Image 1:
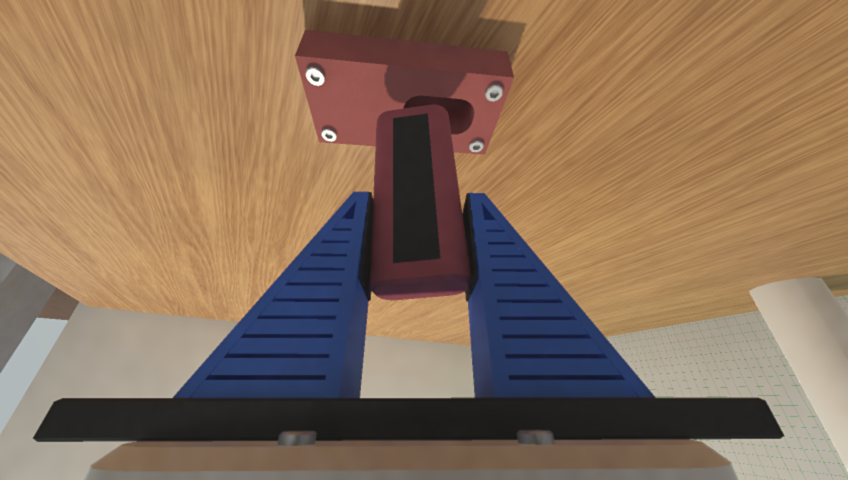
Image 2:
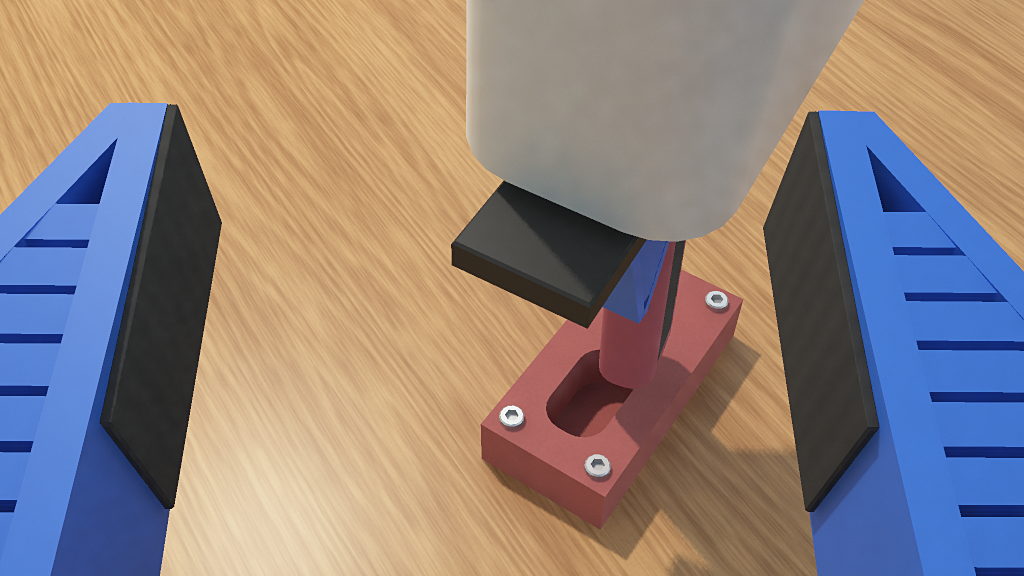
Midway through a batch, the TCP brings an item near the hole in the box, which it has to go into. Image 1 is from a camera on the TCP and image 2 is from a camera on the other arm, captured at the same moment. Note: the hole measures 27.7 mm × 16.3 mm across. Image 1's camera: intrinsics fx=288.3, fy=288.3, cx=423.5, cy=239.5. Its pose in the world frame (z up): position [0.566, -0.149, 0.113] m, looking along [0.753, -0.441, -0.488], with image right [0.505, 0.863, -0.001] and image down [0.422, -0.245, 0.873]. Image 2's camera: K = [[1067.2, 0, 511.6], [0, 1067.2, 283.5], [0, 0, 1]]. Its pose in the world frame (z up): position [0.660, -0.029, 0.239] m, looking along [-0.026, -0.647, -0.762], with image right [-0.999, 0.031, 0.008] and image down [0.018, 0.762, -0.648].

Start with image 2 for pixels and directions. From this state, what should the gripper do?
Tilt the item's tail end 3 deg away from the viewer, pivoting on its leading end. Roll it 12 deg clockwise, as seen from its tail end. Move the item 9.0 mm to the left and 6.9 mm toward the viewer. Then guide it straight in.
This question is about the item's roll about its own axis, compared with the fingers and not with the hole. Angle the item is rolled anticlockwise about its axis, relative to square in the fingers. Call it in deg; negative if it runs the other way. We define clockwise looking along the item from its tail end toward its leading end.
+8
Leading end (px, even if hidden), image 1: (413, 122)
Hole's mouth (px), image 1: (438, 116)
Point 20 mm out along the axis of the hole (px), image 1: (439, 153)
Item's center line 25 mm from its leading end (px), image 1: (415, 177)
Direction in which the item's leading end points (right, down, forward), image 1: [-0.05, -0.87, 0.48]
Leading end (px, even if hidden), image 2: (635, 347)
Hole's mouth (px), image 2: (592, 392)
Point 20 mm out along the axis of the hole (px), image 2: (598, 344)
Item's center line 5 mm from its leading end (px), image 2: (636, 336)
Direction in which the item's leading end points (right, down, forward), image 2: [0.02, 0.61, 0.79]
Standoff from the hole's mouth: 11.7 mm
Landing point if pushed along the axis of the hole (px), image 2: (630, 375)
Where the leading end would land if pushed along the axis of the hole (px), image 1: (413, 101)
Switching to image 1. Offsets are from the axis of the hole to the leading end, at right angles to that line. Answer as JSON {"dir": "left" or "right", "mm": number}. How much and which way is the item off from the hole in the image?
{"dir": "left", "mm": 9.3}
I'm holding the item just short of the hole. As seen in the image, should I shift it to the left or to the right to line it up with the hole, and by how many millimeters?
To the right, 9.3 mm
